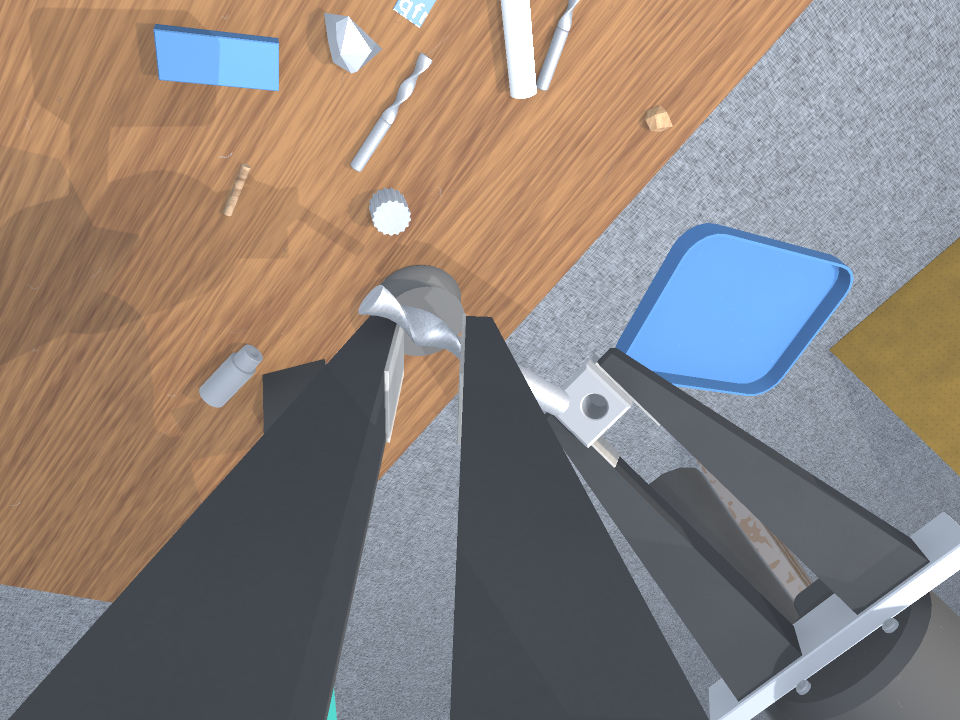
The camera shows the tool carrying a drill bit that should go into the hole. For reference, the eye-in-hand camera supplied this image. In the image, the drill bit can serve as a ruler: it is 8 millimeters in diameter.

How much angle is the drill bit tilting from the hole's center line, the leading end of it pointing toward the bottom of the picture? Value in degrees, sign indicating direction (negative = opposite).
26
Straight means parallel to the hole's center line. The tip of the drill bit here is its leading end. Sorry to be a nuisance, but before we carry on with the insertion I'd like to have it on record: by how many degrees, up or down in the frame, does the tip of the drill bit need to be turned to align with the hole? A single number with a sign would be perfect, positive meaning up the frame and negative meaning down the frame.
+26°
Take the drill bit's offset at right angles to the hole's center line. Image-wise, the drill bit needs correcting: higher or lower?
Lower
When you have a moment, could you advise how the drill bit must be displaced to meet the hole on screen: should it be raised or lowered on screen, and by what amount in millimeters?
Lowered, 6.3 mm
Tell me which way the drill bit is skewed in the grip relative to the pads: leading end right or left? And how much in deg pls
Right, 37°
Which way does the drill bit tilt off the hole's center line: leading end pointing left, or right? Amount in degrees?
Right, 22°
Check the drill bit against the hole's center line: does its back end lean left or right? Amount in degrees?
Left, 22°
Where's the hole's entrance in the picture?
(594, 406)
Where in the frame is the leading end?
(559, 403)
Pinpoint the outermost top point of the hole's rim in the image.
(594, 393)
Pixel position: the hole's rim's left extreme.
(581, 405)
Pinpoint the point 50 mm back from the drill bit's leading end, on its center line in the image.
(457, 347)
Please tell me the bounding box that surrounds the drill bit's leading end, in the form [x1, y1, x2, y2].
[549, 392, 568, 413]
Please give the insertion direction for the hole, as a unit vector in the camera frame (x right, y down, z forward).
[0.27, -0.15, 0.95]
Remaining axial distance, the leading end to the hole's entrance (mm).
Can't tell exactly when looking along the axis: about 11 to 35 mm. A look from the side would settle it.
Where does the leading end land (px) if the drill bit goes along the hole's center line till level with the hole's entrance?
(571, 386)
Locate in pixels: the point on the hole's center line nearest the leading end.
(584, 425)
